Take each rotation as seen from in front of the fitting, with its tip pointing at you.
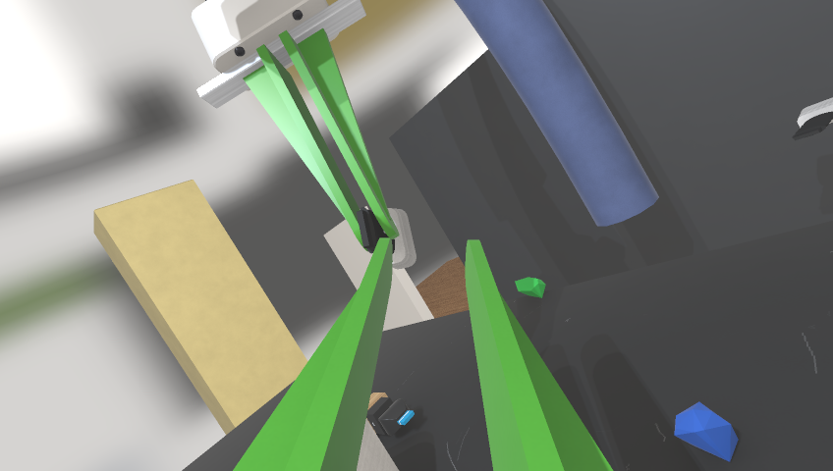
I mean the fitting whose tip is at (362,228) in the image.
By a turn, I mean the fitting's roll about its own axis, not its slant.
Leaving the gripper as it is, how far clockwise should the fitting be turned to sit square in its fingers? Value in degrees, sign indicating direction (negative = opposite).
-16.5

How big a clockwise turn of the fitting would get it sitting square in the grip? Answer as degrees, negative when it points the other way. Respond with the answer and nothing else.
-16.5

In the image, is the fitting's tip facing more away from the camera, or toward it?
Toward
